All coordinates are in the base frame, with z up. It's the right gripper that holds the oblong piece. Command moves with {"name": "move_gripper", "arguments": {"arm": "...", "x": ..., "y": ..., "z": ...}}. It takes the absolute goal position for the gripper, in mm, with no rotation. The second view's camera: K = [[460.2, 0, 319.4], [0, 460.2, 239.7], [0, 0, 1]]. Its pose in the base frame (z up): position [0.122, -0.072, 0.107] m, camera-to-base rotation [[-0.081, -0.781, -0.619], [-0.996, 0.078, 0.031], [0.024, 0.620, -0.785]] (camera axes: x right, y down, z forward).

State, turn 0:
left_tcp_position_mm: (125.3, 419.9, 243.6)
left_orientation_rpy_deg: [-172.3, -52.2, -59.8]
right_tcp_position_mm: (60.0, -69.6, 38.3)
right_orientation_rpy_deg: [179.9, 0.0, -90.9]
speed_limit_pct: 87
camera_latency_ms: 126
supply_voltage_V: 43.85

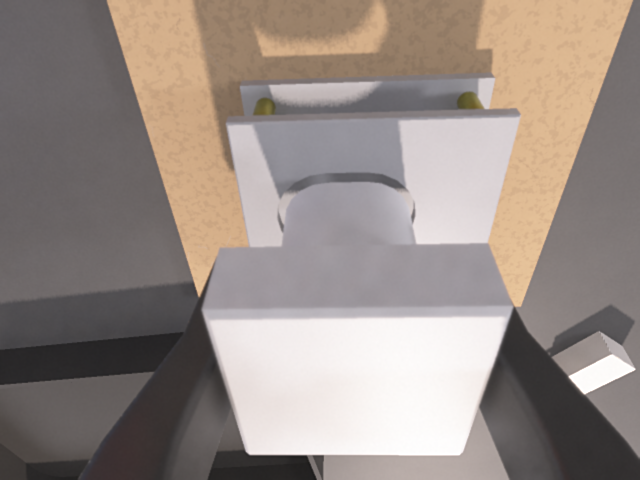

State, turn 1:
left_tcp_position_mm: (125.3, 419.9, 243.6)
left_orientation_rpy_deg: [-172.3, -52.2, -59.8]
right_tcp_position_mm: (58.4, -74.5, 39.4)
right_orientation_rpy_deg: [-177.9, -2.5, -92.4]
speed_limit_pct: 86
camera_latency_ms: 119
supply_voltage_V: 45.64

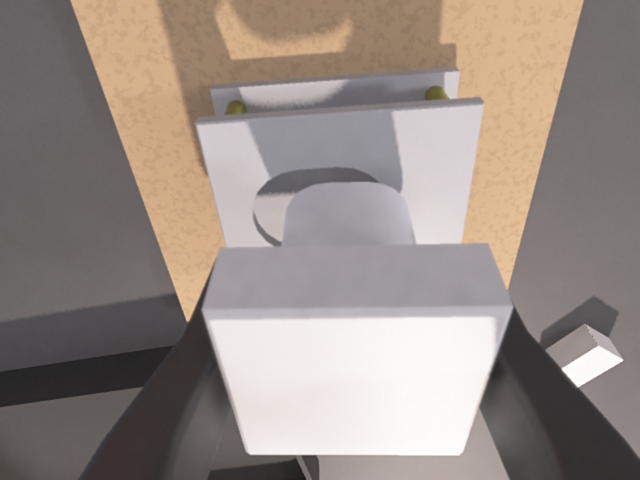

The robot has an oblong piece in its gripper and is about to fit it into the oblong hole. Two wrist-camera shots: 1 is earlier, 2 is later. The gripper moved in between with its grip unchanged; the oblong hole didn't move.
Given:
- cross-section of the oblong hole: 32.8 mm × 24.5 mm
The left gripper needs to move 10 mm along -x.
{"name": "move_gripper", "arguments": {"arm": "left", "x": 115.3, "y": 419.9, "z": 243.6}}
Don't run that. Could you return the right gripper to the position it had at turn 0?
{"name": "move_gripper", "arguments": {"arm": "right", "x": 60.0, "y": -69.6, "z": 38.3}}
